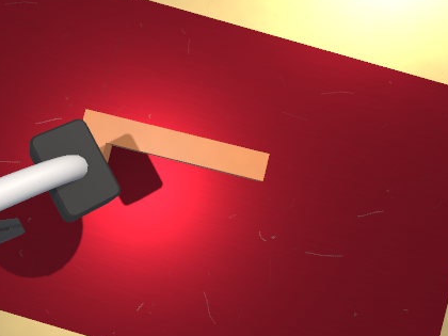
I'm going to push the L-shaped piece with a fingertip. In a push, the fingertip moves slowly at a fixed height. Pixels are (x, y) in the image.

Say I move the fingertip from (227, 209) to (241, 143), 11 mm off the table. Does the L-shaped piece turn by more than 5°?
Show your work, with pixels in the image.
In the image, it goes mostly up.
The center of mass is at (151, 153).
The push's line passes right of the center of mass.
Pushing up, right of the center of mass, turns it counterclockwise.
Answer: Yes
